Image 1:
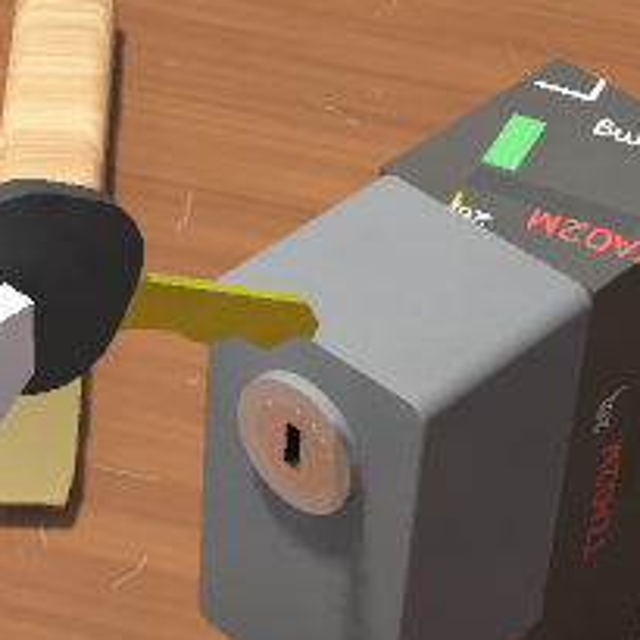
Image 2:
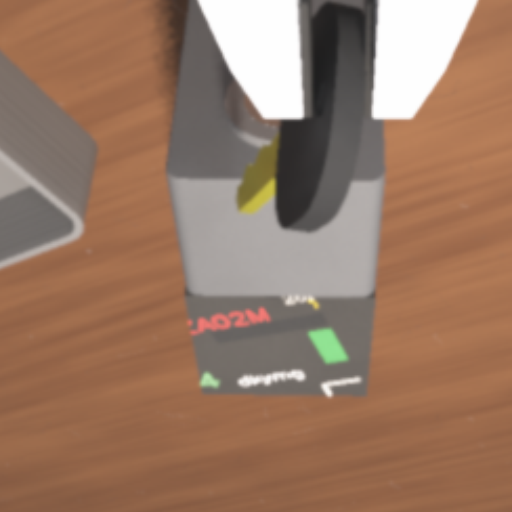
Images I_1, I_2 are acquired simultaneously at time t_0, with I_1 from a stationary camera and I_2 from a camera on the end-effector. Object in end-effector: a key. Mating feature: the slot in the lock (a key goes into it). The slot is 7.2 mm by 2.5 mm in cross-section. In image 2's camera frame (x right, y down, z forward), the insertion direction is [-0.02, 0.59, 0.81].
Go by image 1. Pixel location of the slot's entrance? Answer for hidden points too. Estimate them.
(292, 446)
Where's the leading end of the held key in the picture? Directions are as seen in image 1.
(311, 326)
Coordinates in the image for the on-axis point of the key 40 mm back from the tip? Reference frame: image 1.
(36, 290)
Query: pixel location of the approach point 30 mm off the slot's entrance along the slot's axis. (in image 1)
(125, 562)
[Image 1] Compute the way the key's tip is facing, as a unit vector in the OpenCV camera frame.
[0.75, 0.07, 0.66]
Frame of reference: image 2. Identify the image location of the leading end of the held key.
(243, 195)
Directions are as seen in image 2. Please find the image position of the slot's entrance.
(281, 100)
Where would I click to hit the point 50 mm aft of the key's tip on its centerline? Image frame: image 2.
(340, 97)
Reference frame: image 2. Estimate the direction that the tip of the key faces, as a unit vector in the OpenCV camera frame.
[-0.30, 0.14, 0.94]
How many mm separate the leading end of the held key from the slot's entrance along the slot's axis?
4.0 mm
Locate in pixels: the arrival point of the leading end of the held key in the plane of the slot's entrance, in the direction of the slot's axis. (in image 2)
(245, 211)
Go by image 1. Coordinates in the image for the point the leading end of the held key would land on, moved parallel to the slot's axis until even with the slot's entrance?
(333, 312)
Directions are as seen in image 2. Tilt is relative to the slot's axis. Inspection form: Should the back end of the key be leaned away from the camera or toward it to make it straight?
The back end should be leaned 29° away from the camera.
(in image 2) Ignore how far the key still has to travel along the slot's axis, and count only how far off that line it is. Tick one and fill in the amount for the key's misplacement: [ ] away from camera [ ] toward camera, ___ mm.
Toward camera, 24.7 mm
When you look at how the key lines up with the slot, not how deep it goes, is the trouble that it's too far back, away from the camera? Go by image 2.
No
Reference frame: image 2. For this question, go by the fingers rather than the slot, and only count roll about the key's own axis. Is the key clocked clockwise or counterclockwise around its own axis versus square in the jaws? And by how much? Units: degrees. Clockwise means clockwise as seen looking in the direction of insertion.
Clockwise, 5°
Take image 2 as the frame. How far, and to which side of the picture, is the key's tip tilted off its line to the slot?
14° to the left
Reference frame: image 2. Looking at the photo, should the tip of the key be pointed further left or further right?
It should be pointed further right.
